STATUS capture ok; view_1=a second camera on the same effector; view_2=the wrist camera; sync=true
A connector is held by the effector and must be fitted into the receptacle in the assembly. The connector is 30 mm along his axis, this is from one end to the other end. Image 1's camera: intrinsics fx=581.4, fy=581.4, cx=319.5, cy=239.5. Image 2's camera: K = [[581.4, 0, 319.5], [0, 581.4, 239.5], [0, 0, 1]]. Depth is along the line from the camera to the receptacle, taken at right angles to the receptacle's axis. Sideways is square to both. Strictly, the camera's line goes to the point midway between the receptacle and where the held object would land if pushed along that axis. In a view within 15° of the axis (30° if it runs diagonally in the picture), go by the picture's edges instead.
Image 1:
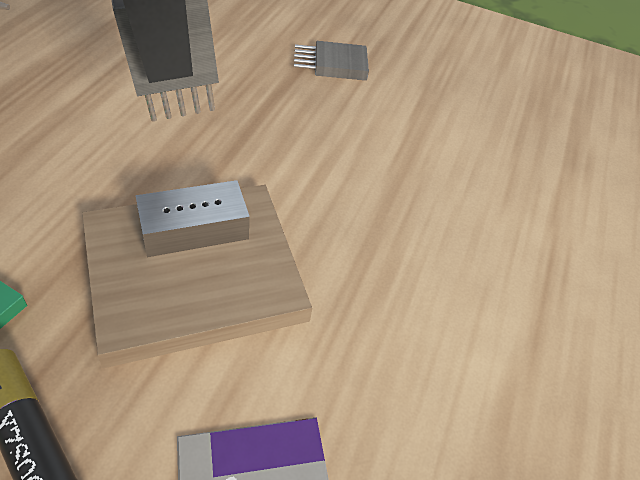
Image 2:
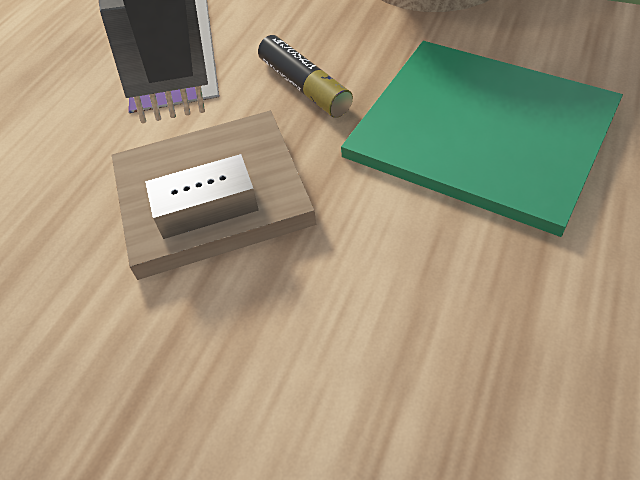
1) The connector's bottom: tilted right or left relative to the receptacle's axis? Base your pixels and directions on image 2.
left
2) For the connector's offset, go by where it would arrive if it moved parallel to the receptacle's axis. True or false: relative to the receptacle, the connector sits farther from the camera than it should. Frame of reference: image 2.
False
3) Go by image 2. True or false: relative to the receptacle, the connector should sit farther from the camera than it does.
True
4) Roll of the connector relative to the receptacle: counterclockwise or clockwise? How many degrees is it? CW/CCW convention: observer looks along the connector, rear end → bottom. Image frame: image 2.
clockwise, 1.3°
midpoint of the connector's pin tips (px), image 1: (183,114)
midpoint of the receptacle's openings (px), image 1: (192,205)
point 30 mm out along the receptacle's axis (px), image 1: (185,118)
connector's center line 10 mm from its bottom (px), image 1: (176,79)
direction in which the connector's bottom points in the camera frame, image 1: [-0.02, 0.62, 0.78]
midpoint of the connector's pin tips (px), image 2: (173,116)
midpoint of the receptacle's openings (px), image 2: (198,184)
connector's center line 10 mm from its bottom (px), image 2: (165,81)
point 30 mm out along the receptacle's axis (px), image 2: (168,101)
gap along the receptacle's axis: 28.3 mm
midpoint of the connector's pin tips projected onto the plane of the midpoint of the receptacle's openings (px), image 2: (201,194)
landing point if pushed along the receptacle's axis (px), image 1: (190,196)
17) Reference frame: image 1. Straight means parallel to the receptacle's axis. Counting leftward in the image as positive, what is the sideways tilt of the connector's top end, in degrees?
5.6°
